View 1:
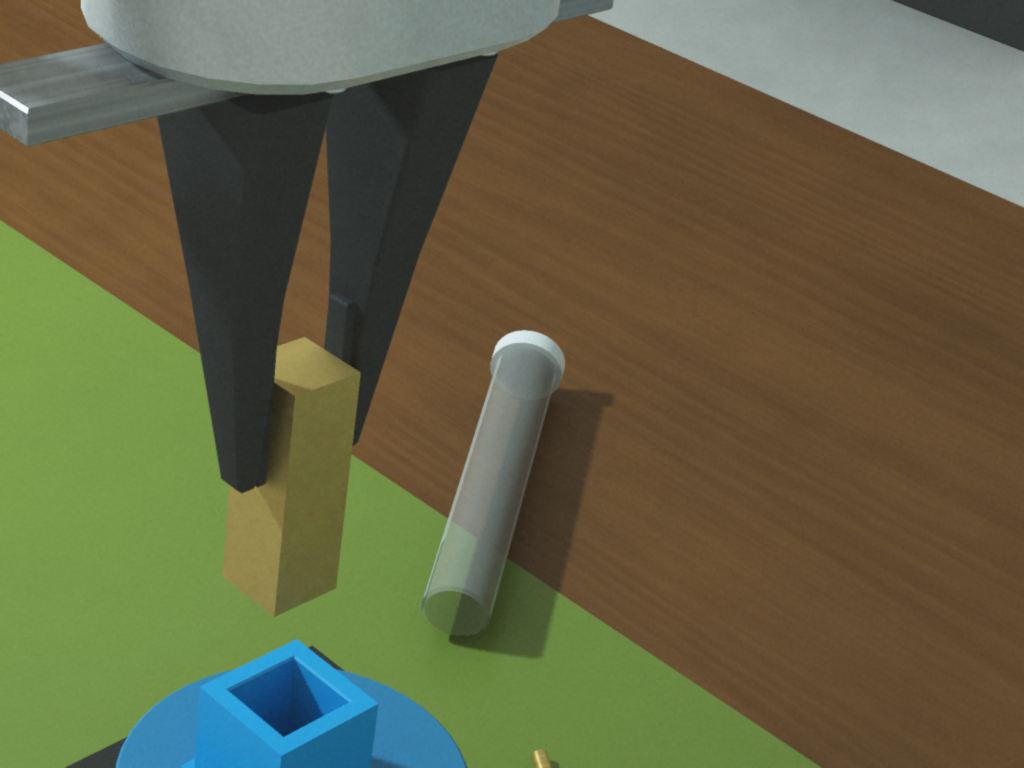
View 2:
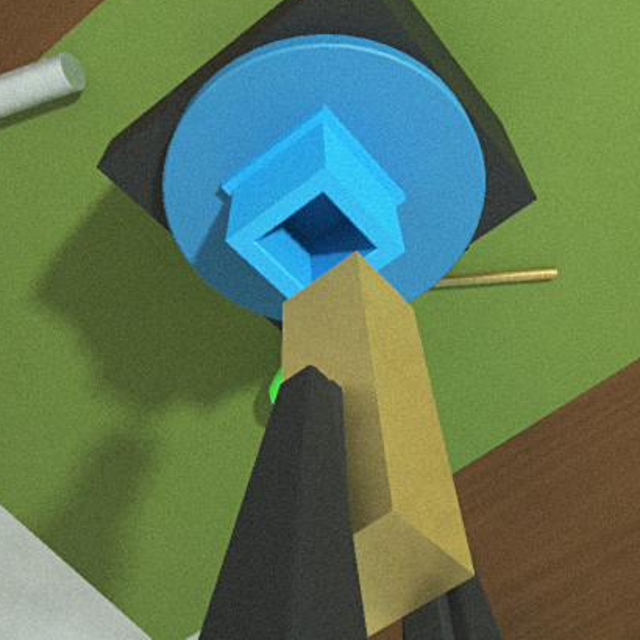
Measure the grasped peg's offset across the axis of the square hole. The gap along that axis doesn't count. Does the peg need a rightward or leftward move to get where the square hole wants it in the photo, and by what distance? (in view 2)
Leftward, 5 mm

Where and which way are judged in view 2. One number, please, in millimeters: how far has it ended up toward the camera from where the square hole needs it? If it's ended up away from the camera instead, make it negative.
+3 mm

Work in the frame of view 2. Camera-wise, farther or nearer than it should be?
Nearer
